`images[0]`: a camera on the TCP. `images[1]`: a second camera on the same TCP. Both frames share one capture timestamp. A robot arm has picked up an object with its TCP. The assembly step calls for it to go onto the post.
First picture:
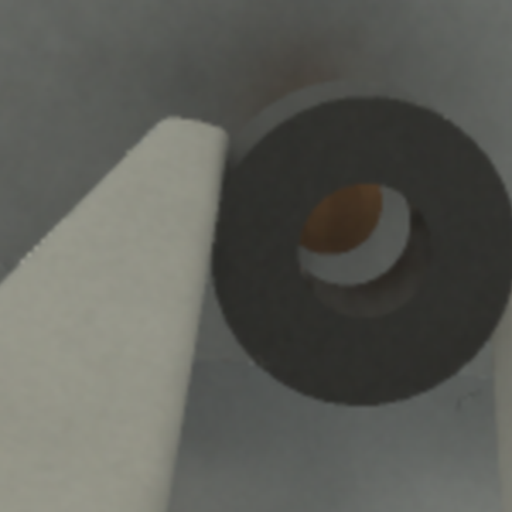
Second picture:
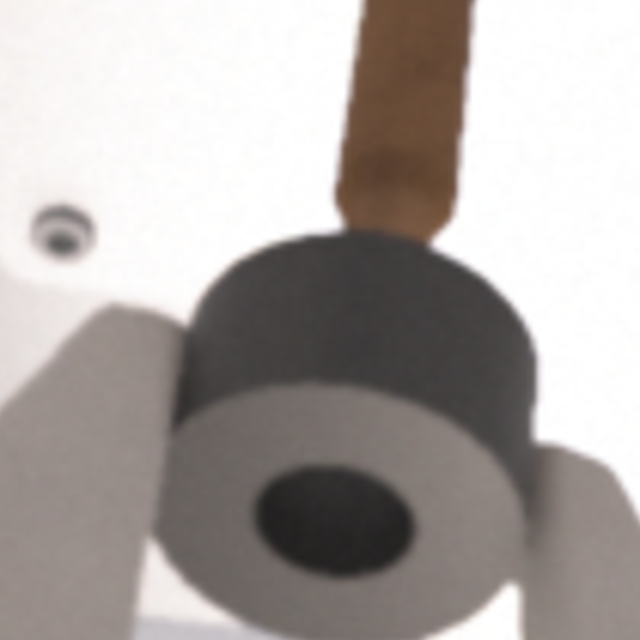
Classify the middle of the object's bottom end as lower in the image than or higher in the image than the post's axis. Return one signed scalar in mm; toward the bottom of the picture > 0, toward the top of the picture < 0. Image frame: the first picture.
-1
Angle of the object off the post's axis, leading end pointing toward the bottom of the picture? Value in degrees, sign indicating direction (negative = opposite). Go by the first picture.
1
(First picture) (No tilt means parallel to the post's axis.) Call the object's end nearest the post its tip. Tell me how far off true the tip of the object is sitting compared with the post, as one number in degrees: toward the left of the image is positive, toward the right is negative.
2°
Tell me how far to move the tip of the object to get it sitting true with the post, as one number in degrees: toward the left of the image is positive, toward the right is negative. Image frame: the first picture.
-2°
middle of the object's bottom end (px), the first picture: (348, 222)
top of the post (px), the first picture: (331, 206)
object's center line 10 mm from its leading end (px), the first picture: (362, 246)
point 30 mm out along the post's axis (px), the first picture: (351, 284)
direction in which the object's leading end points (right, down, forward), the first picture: [-0.12, 0.02, 0.99]
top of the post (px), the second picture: (393, 215)
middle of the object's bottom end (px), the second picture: (364, 358)
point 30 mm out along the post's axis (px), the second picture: (345, 611)
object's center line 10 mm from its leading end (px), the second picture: (339, 493)
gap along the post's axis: 11 mm
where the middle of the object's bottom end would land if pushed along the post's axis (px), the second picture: (380, 223)
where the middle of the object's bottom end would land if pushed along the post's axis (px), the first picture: (341, 197)
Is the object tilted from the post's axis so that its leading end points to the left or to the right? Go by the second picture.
right
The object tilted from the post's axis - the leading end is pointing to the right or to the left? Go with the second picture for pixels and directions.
right
